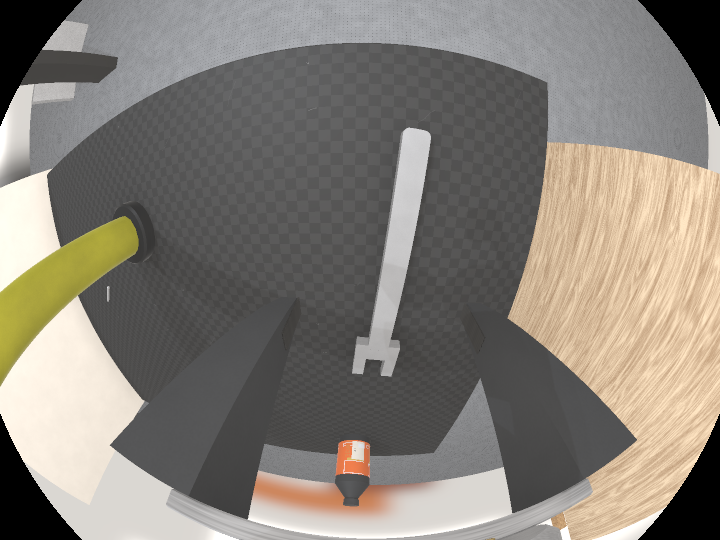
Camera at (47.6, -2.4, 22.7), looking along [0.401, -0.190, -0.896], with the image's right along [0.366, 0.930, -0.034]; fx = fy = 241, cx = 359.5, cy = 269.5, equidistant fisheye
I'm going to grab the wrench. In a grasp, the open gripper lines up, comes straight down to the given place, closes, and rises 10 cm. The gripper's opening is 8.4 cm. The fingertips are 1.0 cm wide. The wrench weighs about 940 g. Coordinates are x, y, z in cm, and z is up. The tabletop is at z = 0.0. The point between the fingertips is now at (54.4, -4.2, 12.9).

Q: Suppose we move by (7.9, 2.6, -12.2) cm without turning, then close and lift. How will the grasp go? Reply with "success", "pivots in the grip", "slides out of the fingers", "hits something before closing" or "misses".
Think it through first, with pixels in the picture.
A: Open fingertips: (385, 290) and (458, 292)
Their height above the table: 0.7 cm
Way in: a finger hits the wrench at (384, 298).
Answer: hits something before closing

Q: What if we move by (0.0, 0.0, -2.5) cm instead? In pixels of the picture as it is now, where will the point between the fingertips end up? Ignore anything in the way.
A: (381, 284)

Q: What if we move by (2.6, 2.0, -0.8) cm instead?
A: (429, 324)

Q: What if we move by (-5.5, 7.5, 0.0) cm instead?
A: (502, 153)

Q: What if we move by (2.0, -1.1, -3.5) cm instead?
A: (375, 305)
